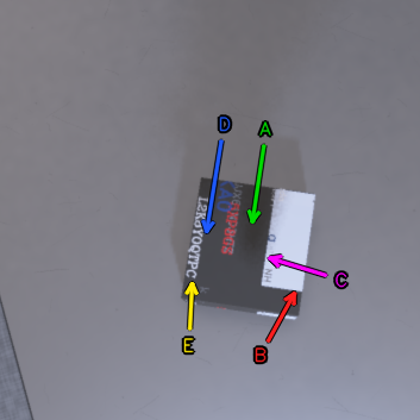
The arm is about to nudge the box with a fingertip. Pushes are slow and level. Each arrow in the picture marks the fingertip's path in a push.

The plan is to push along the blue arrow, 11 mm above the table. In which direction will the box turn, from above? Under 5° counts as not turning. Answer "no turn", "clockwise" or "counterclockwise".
counterclockwise
